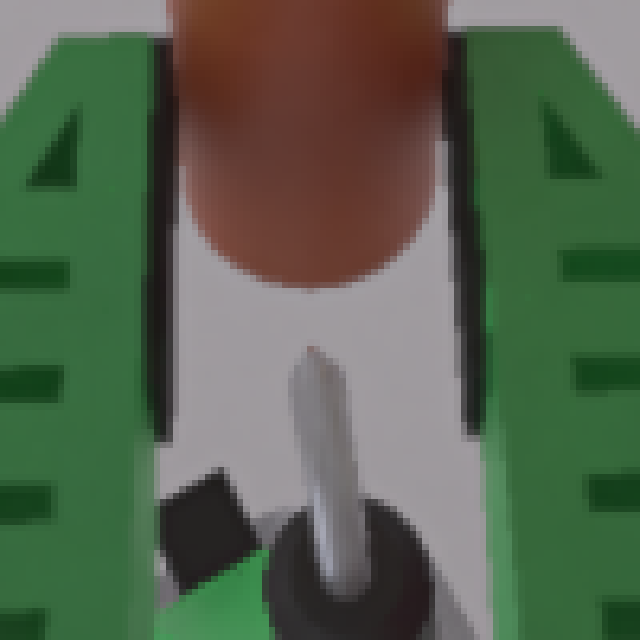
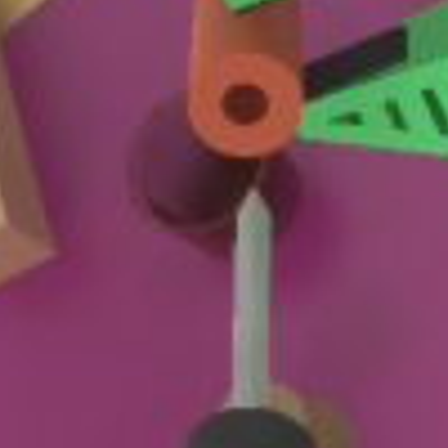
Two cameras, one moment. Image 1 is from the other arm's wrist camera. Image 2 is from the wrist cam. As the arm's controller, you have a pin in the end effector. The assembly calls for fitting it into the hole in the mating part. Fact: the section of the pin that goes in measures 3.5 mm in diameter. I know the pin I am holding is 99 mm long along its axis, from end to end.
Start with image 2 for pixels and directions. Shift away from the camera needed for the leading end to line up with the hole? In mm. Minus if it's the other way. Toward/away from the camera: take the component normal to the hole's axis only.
0.6

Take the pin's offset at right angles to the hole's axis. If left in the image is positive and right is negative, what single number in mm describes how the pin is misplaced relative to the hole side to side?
-1.2 mm

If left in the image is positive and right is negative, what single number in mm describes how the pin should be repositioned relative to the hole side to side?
+1.2 mm

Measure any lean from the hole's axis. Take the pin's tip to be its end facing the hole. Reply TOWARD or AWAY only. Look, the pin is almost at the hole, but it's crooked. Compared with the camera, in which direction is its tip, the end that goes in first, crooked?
TOWARD

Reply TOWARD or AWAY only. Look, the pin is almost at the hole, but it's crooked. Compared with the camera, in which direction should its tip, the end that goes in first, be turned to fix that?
AWAY
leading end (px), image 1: [311, 349]
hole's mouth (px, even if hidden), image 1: [309, 166]
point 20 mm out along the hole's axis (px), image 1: [310, 339]
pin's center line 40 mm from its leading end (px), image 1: [348, 586]
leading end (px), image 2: [254, 188]
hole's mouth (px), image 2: [245, 105]
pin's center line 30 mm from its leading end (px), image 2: [250, 383]
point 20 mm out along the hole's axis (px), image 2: [242, 201]
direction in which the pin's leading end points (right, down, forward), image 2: [0.02, -0.71, 0.70]
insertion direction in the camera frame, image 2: [0.02, -0.66, 0.75]
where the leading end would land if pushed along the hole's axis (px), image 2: [255, 101]
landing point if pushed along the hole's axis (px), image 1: [310, 189]

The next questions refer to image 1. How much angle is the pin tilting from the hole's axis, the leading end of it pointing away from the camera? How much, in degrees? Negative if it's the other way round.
-2

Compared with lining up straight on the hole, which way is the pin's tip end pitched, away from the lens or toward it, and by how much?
Toward the lens, 2°
